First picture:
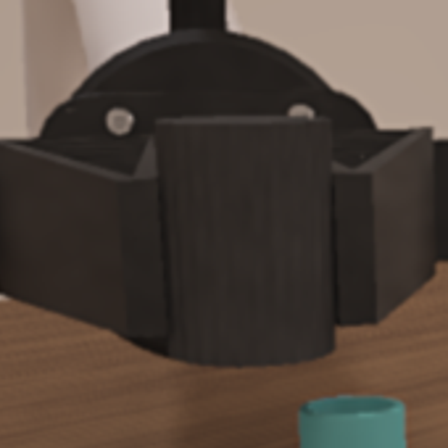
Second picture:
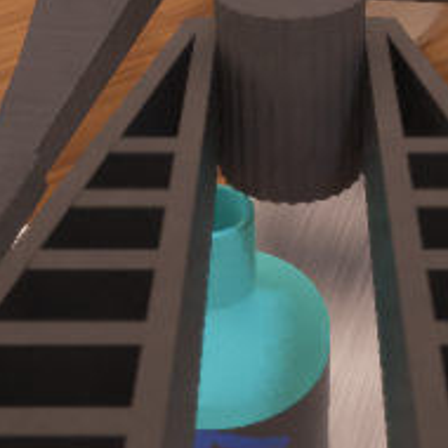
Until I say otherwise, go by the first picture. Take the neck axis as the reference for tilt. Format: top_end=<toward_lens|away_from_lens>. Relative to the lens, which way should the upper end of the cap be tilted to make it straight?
top_end=away_from_lens
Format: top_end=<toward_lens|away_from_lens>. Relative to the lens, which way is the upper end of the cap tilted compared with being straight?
top_end=toward_lens
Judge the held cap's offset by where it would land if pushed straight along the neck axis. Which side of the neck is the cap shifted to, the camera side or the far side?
The camera side, 1 mm.
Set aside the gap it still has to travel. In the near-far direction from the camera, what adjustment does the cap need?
Move it farther from the camera.
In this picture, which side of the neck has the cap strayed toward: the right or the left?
It has strayed toward the left.
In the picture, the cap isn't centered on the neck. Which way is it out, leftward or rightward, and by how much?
Leftward, 10 mm
